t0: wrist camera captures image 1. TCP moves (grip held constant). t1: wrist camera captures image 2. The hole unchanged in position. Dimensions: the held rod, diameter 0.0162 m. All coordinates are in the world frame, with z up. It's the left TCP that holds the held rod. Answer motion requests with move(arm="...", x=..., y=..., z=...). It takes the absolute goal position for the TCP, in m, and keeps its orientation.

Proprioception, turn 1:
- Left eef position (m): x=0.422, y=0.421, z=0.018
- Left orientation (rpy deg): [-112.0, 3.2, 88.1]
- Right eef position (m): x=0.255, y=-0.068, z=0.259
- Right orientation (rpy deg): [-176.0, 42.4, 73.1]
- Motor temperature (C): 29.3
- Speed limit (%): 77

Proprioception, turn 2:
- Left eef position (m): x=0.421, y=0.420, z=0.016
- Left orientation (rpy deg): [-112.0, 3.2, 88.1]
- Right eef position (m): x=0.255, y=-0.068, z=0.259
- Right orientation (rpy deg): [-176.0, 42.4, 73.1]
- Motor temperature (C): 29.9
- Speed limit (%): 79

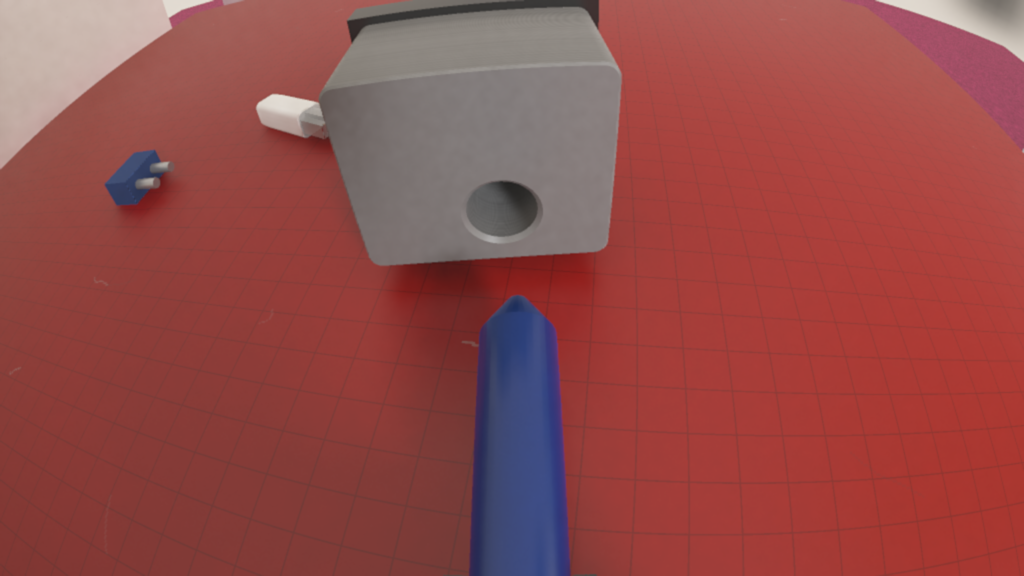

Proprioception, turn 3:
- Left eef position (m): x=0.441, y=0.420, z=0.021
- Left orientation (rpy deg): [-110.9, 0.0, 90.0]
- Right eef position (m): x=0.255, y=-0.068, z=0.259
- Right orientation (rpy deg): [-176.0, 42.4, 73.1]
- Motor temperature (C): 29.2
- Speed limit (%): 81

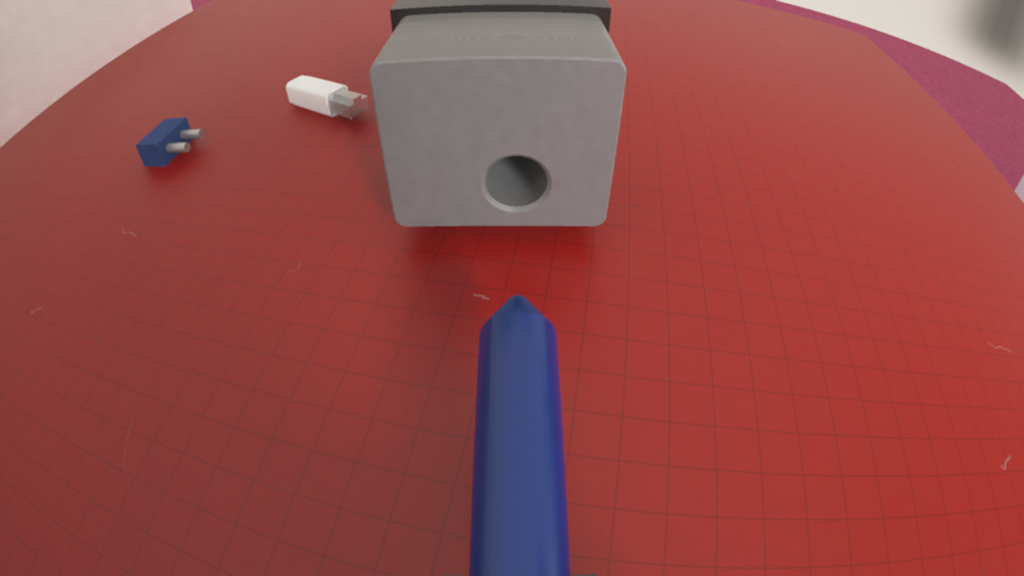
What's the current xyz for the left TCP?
x=0.441, y=0.420, z=0.021
